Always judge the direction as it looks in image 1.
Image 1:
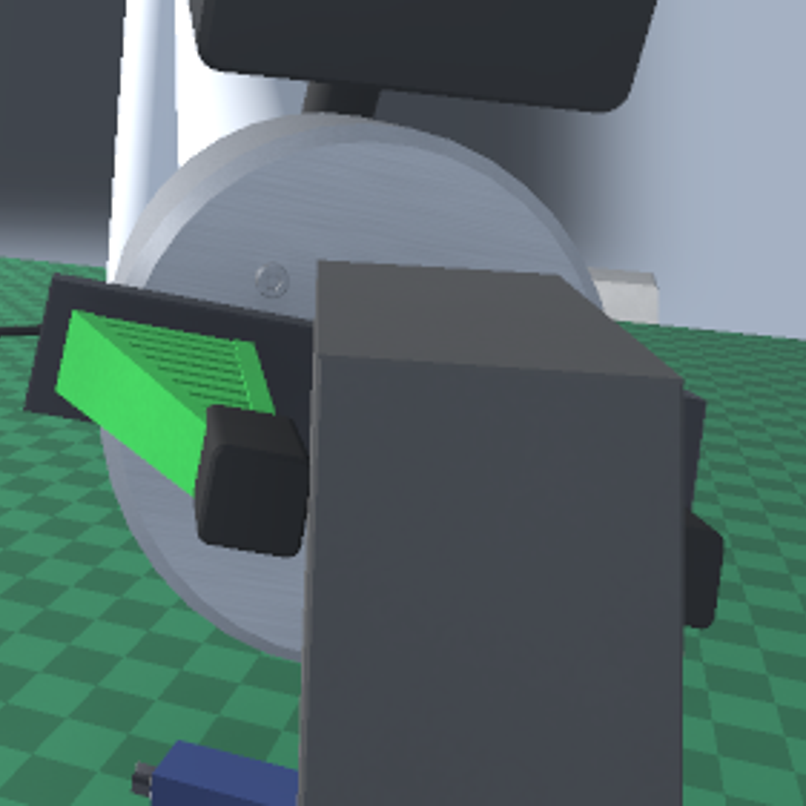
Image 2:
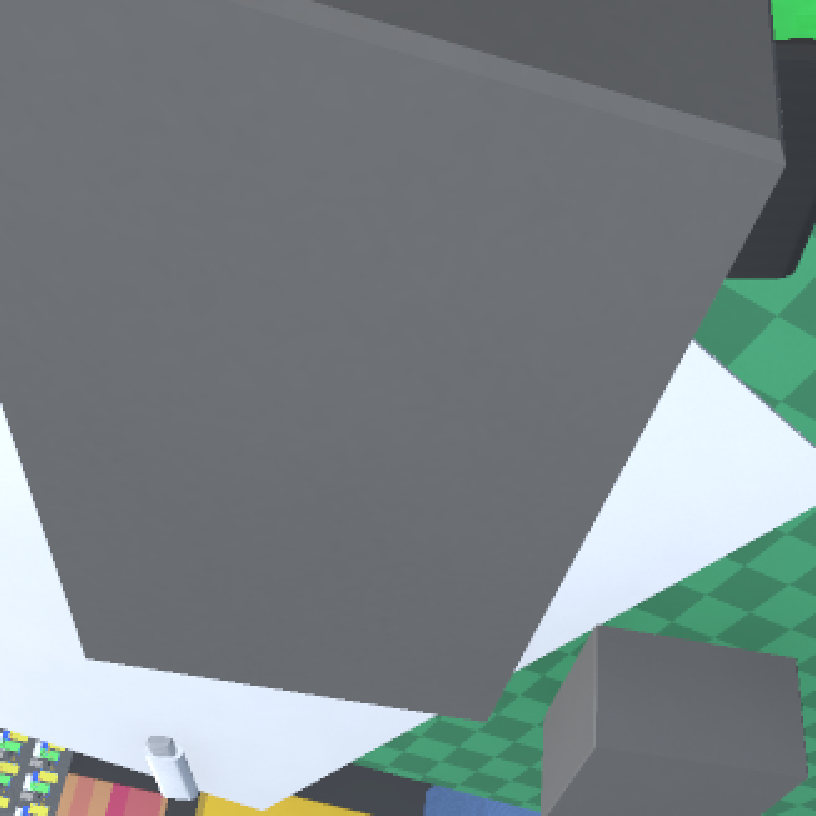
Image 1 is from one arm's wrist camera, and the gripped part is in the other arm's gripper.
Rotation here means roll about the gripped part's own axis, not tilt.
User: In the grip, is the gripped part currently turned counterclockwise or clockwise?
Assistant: Counterclockwise
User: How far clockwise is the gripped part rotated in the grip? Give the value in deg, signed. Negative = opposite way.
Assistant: -9
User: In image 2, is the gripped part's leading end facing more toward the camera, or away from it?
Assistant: Away
